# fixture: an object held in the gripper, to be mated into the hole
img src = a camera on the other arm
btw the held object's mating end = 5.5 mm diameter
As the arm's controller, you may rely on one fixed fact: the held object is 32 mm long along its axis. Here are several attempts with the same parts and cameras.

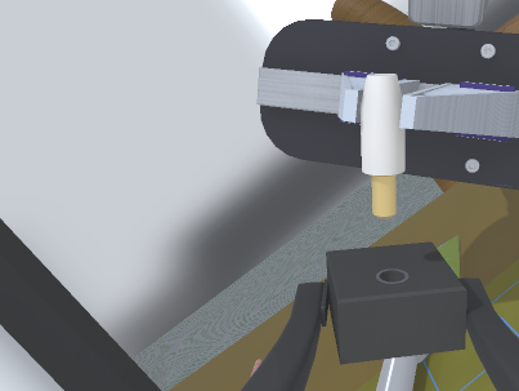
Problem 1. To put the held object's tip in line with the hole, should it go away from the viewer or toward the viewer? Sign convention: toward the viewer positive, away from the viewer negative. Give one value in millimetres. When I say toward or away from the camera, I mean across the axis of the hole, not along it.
+0.4
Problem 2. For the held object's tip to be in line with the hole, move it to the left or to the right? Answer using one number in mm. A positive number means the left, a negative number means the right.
-1.6
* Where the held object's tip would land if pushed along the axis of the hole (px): (385, 275)

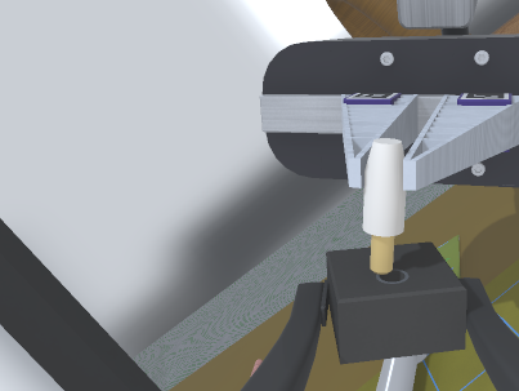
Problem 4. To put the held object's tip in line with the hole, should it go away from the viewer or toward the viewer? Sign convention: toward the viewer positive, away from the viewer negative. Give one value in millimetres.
+2.2
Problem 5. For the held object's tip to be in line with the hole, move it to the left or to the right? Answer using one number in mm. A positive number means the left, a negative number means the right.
-2.6
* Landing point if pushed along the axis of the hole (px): (381, 272)

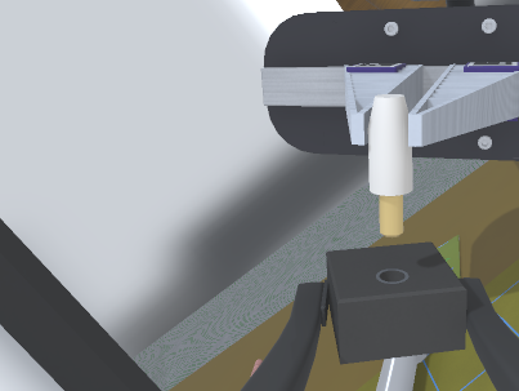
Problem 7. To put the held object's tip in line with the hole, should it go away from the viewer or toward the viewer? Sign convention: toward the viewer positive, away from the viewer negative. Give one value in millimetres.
0.0
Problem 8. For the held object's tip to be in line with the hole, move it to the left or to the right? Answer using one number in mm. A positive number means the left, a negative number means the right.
0.0
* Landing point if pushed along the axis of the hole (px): (392, 276)

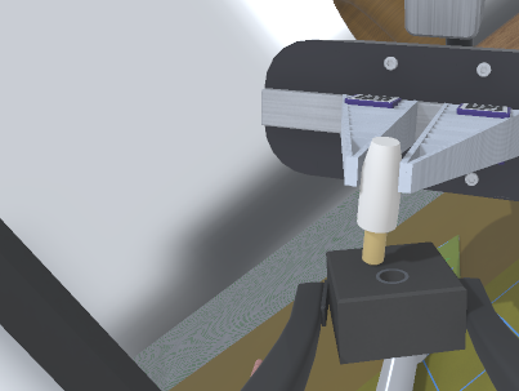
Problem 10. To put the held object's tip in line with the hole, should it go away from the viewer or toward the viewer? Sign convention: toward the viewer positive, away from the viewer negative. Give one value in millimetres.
+7.5
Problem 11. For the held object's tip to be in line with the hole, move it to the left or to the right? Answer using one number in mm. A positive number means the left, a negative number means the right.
-4.7
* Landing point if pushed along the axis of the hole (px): (372, 262)
